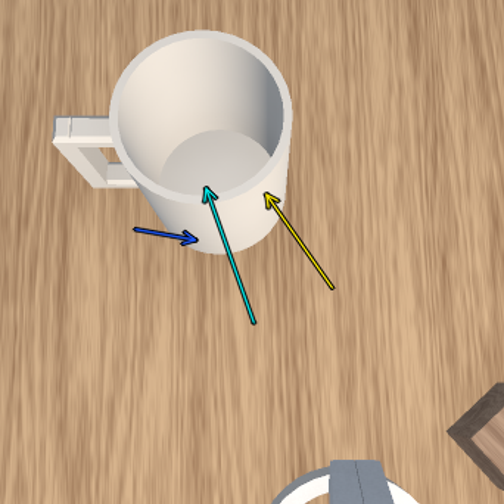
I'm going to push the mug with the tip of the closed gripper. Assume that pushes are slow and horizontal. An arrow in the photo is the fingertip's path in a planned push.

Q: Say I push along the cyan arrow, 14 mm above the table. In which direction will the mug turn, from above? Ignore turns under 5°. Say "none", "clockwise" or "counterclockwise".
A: none
